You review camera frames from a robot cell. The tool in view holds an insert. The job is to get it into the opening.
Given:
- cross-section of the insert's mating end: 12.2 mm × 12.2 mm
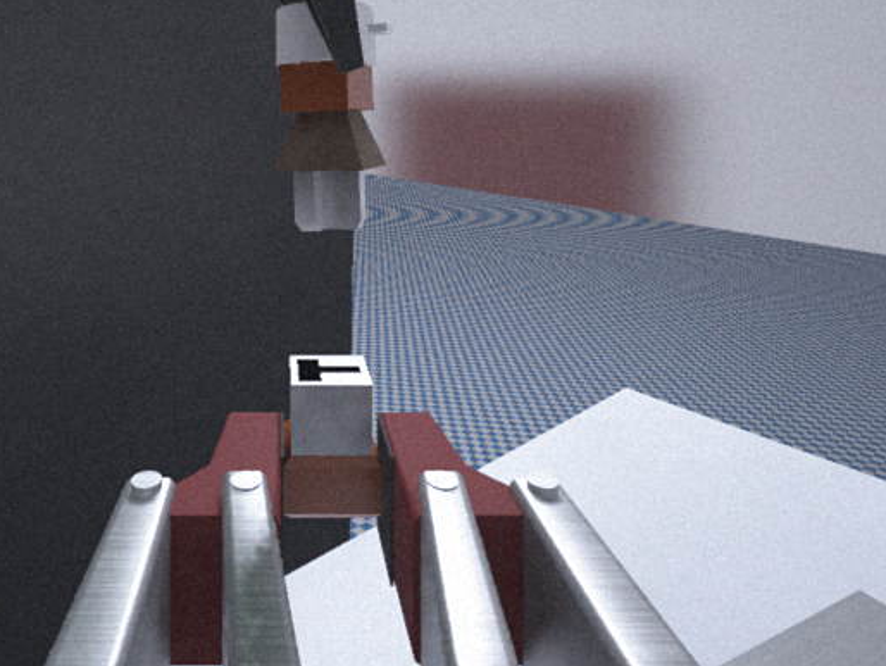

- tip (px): x=334, y=227
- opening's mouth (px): x=329, y=369
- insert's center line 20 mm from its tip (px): x=330, y=128
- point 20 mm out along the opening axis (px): x=328, y=267
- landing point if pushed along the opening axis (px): x=334, y=364
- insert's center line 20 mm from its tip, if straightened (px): x=334, y=128
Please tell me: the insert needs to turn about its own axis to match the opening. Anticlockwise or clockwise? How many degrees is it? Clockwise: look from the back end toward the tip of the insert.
anticlockwise, 22 degrees
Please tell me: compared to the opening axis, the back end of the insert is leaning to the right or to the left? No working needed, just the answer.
left
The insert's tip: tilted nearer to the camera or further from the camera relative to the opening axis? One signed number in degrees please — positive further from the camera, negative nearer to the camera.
-1
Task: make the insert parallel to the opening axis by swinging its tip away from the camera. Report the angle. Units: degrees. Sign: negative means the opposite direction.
1
